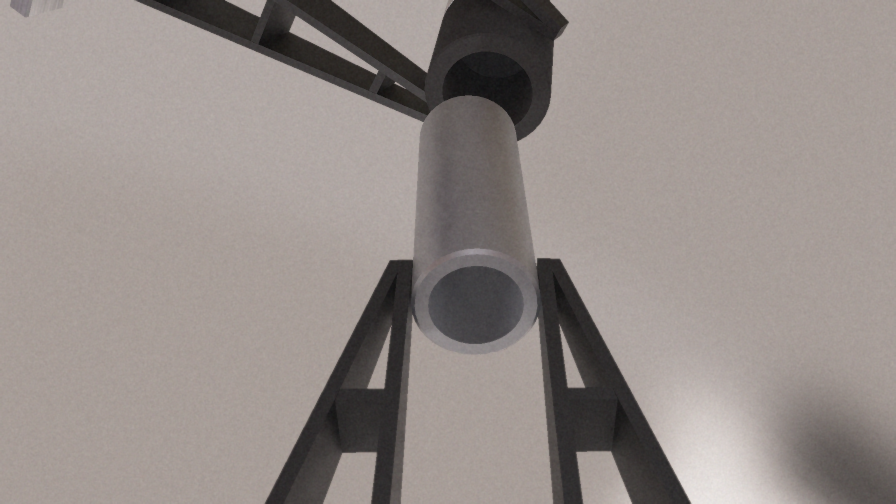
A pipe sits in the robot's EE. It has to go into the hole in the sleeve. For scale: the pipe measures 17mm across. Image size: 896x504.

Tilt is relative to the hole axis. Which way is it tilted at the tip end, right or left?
left
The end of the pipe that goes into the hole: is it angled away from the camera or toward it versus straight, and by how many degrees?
Away from the camera, 6.0°
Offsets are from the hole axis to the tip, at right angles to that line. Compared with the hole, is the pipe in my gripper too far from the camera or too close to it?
It's too close to the camera.
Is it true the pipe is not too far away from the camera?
Yes
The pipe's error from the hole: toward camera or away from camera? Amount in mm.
Toward camera, 2 mm.
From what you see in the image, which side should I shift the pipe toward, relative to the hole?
The right
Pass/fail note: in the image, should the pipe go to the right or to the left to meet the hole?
To the right
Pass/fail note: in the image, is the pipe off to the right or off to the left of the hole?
Off to the left
